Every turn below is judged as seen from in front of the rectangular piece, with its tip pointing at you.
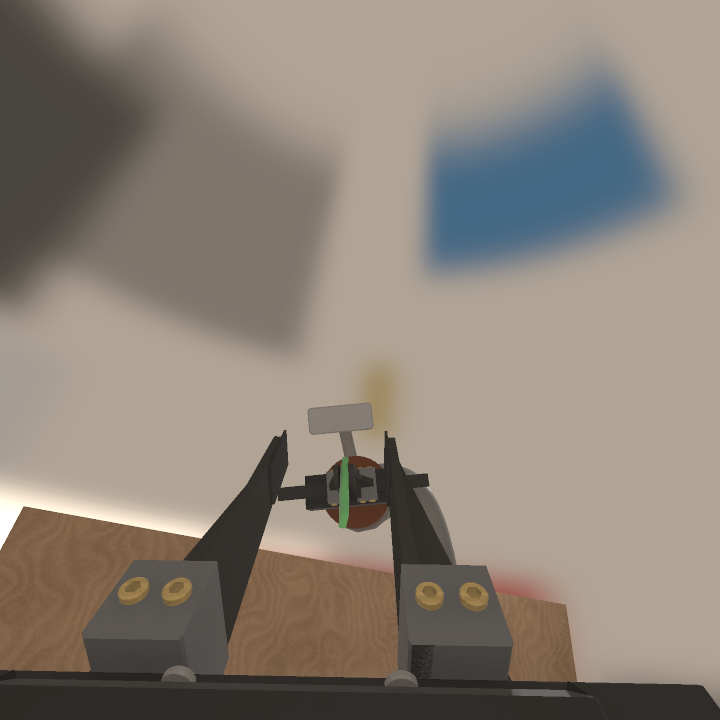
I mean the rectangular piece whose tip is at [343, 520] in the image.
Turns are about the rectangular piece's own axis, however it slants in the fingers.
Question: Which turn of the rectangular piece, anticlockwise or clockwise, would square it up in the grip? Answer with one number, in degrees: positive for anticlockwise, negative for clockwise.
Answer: 18
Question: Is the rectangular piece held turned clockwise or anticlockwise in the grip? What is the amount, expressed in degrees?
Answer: 18° clockwise
